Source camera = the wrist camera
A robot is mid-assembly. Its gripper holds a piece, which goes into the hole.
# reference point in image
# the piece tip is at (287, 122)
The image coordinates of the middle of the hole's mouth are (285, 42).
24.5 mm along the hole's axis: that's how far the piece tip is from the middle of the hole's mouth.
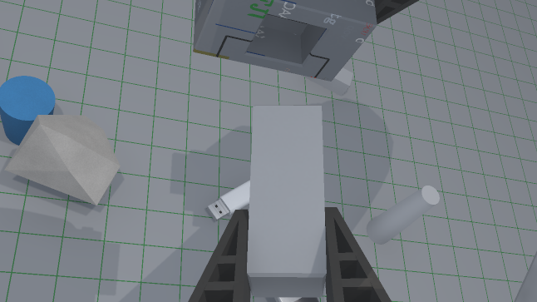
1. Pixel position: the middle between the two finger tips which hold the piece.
(286, 223)
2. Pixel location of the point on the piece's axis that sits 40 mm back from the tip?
(286, 277)
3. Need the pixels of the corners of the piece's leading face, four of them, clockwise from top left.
(256, 105), (318, 104), (316, 137), (259, 137)
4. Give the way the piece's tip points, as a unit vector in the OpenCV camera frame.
[0.01, -0.89, 0.46]
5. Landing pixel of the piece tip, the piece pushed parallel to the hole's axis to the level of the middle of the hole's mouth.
(285, 42)
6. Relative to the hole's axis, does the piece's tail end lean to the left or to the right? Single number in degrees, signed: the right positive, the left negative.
-2
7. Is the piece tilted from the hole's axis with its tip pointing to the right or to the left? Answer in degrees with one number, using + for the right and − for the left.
2
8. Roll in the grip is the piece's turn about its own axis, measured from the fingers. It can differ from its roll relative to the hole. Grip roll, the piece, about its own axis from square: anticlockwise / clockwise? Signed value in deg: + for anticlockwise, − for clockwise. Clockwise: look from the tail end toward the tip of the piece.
0
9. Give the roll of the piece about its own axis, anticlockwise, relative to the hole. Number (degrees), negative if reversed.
22
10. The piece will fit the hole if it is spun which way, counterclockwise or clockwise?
clockwise
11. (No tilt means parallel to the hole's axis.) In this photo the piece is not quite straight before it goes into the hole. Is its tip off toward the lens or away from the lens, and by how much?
Away from the lens, 3°
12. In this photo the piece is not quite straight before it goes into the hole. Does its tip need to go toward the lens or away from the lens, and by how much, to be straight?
Toward the lens, 3°
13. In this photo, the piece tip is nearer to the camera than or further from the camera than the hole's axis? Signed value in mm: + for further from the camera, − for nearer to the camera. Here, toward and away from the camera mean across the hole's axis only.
0.1
